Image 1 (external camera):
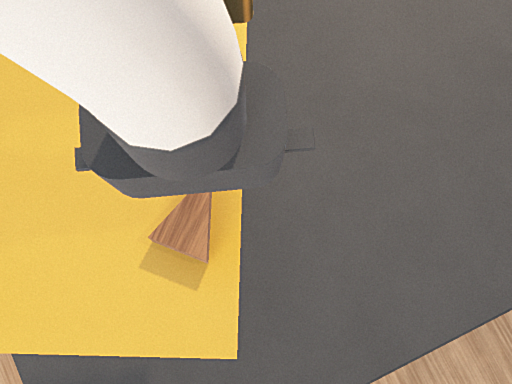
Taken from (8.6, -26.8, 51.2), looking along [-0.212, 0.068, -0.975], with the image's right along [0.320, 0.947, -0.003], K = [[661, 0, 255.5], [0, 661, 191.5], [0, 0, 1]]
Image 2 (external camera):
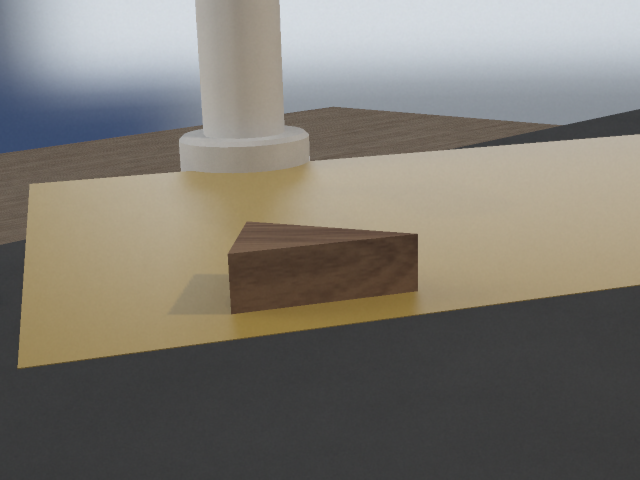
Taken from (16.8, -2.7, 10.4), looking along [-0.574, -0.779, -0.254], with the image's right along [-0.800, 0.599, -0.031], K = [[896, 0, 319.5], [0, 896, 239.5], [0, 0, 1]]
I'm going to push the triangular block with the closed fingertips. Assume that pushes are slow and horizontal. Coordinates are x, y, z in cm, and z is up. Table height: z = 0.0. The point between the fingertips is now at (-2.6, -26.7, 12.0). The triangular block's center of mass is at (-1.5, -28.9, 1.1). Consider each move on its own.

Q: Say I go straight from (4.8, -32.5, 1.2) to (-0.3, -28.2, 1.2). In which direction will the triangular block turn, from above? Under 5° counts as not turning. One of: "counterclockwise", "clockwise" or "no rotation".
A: counterclockwise

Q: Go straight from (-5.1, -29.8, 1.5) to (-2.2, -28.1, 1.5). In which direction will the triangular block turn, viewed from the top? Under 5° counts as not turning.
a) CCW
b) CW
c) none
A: b

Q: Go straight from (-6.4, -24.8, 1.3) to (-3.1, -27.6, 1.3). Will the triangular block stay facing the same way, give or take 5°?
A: Yes.

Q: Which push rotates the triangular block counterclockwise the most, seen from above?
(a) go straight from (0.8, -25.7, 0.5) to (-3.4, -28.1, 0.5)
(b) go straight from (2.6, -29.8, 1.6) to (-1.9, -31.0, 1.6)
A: (a)

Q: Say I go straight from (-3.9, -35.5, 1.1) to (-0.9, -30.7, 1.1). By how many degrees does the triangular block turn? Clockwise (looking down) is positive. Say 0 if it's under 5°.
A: -35

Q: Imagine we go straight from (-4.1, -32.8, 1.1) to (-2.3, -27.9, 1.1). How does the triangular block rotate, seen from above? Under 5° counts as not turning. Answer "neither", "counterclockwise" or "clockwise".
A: clockwise

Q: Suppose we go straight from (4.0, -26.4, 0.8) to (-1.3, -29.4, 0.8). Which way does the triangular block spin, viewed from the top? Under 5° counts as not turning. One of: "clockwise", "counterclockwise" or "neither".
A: clockwise

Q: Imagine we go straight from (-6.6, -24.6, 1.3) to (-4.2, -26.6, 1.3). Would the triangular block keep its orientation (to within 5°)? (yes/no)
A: yes
